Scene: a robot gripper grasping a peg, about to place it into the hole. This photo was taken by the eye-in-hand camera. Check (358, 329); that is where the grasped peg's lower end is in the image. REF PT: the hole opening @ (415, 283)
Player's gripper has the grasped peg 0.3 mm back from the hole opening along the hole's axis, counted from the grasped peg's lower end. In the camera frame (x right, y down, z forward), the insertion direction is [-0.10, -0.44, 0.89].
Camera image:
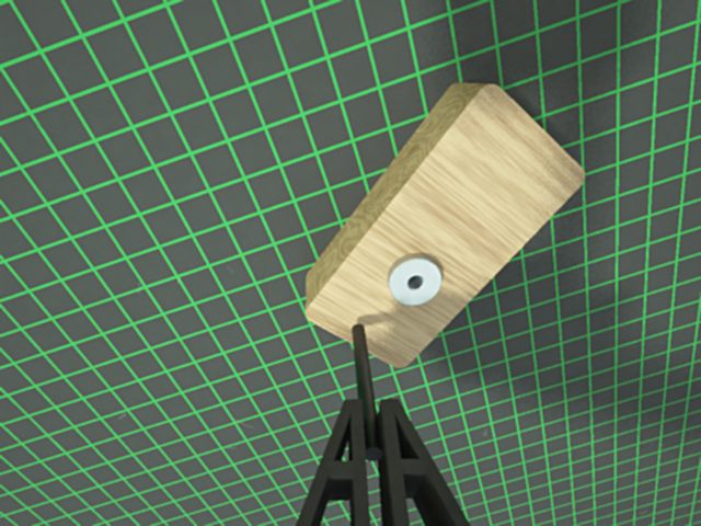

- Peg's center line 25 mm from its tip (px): (364, 378)
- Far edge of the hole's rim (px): (417, 289)
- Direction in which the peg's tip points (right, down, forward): [-0.05, -0.42, 0.91]
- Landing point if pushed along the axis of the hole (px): (358, 328)
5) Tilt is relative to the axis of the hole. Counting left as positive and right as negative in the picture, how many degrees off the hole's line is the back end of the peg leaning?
2°
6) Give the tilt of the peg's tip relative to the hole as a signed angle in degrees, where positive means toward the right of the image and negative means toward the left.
+2°
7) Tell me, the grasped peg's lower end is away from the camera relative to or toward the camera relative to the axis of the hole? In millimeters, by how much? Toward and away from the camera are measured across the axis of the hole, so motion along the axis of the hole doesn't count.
10.4 mm away
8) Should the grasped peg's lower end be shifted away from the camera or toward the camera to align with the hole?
Toward
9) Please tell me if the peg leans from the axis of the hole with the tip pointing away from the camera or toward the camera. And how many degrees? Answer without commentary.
2° away
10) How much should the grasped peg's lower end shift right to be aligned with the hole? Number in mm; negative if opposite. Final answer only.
23.7
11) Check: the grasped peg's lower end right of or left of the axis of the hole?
Left
